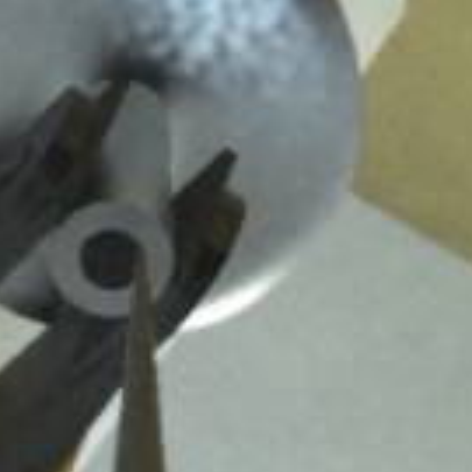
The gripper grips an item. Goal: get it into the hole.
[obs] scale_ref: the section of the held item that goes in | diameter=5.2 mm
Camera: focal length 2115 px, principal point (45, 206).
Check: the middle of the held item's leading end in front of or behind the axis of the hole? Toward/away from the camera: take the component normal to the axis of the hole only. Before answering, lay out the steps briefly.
Tip at (142, 254), hole at (111, 259)
Gap along the axis ≈ 5.4 mm
Pushed straight in, it lands at (142, 234)
Its miss has a component of 26.1 px toward the viewer
Scale that way ≈ 9.25 px/mm
Offset = 26.1 / 9.25 = 2.8 mm
=> In front
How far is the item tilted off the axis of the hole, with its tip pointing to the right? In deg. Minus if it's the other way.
-1
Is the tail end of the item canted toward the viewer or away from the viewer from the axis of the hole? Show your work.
Tip at (142, 254)
30 mm back along its center line: (139, 442)
If it were straight, that would be at (139, 383)
The difference has a component of 61.9 px away from the viewer
At about 10.6 px/mm, that's 61.9 / 10.6 = 5.8 mm
Its tail end leans asin(5.8 / 30) = 11° that way, so its tip points toward the viewer
=> Away
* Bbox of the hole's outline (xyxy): [78, 228, 144, 290]
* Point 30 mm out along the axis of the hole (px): (104, 384)
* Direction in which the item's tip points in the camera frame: [0.05, -0.52, 0.85]
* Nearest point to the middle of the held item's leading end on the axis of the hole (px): (110, 279)
